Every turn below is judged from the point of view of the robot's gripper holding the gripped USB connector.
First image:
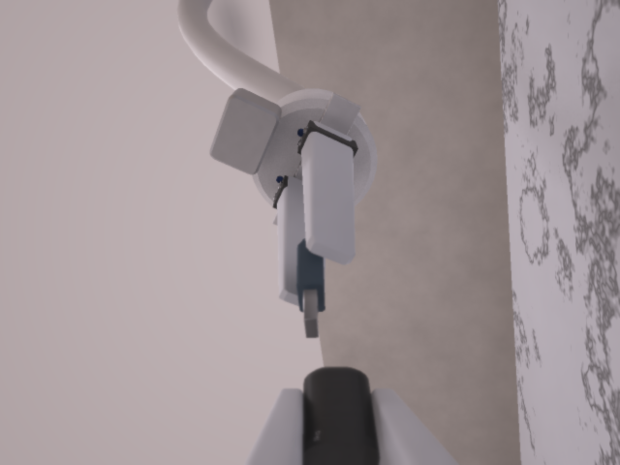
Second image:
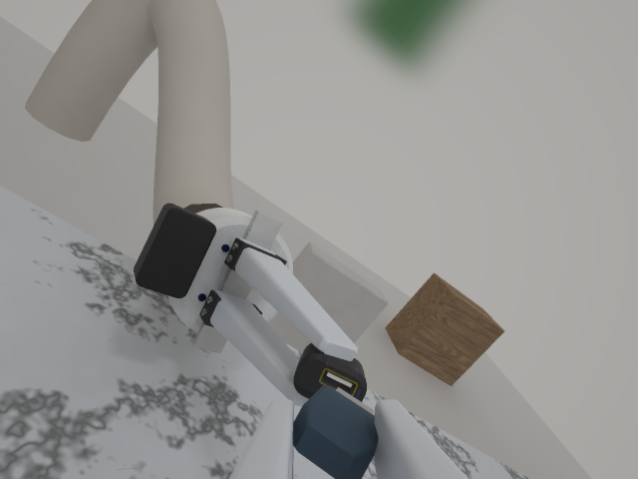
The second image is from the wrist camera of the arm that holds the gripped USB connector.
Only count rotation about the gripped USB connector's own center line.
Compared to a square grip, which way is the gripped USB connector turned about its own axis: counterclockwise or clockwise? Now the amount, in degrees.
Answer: 29° clockwise
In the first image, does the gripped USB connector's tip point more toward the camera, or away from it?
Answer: Toward
